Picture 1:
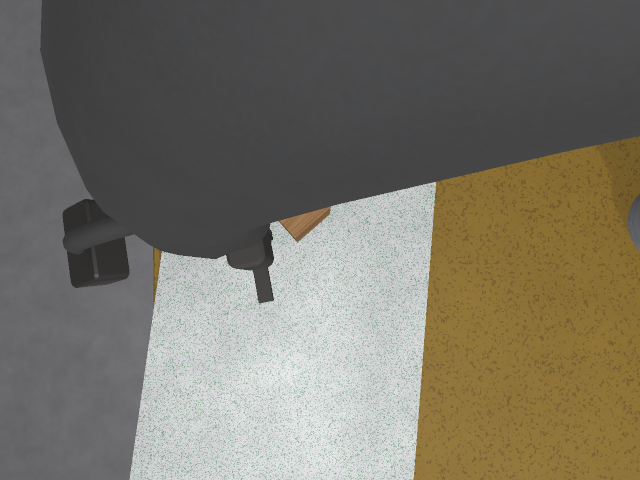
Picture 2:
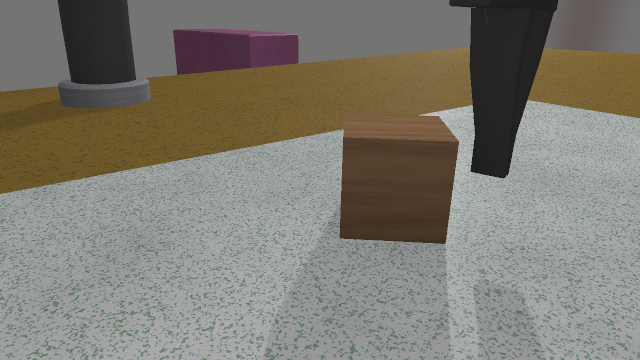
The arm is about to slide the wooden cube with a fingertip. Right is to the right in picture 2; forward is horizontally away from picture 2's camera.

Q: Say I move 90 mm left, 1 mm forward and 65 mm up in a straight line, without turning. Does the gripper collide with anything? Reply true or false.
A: true
